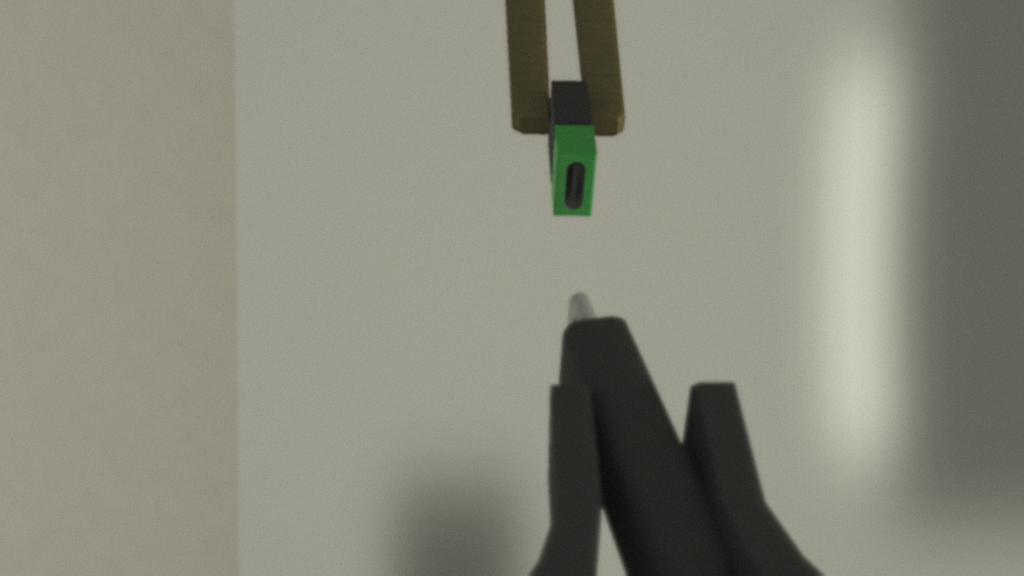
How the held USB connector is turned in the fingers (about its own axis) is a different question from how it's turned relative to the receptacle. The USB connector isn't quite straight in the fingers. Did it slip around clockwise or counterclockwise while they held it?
It slipped around clockwise, 2 degrees.
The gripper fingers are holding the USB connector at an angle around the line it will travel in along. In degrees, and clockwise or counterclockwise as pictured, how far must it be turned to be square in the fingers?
2 degrees, counterclockwise
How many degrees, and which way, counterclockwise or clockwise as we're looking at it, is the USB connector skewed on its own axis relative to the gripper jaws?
2 degrees clockwise
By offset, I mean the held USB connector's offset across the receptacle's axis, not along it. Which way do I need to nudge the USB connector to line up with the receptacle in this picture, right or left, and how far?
Right, 2 mm
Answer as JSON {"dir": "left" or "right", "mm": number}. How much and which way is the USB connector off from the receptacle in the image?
{"dir": "left", "mm": 2}
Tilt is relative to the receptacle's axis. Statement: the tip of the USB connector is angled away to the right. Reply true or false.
false
